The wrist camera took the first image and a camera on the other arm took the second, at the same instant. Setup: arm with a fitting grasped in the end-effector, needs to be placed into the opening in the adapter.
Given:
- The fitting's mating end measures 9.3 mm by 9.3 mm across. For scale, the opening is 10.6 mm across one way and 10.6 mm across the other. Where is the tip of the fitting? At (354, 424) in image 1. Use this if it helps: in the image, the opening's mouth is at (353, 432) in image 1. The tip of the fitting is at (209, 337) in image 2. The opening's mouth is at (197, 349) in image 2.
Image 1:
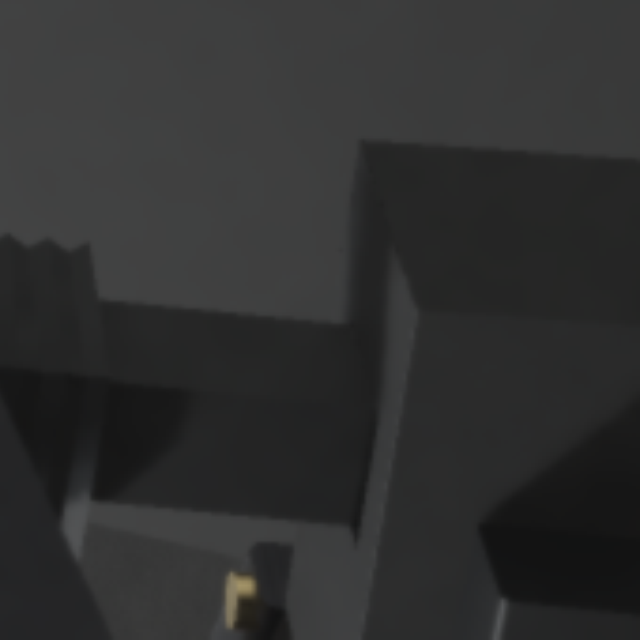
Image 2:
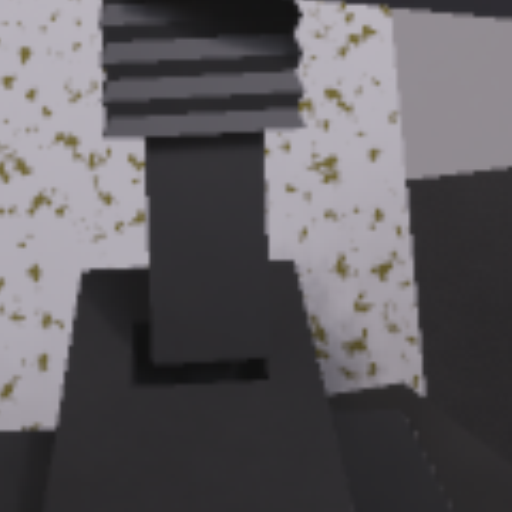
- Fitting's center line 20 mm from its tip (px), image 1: (60, 395)
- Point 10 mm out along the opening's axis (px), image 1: (207, 422)
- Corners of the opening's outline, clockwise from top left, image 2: (133, 322), (258, 316), (268, 380), (129, 387)
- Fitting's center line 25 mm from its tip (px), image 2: (197, 28)
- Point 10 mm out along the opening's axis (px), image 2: (192, 226)
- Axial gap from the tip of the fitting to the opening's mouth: 0.3 mm
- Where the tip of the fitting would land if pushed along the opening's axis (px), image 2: (209, 340)
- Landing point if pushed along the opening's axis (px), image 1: (358, 424)

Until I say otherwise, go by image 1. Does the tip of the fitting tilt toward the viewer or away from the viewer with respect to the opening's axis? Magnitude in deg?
Away, 1°

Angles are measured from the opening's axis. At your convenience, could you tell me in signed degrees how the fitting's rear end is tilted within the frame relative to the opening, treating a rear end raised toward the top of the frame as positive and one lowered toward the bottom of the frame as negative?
+2°

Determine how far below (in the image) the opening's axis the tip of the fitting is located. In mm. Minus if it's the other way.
-0.5

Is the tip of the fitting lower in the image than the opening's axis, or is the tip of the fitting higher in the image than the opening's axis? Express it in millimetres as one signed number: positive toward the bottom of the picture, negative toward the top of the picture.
-0.5

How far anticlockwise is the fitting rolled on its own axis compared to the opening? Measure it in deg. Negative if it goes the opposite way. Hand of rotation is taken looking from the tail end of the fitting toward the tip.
1

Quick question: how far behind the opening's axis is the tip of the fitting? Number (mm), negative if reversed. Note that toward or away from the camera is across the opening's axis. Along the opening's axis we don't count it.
-1.7

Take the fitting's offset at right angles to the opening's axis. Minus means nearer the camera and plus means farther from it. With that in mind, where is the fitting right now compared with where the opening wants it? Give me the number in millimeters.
-1.7 mm

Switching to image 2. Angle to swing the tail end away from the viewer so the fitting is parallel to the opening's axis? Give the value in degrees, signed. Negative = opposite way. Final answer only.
-2

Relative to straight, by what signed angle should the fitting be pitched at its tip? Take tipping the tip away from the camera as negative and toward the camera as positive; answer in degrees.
-2°
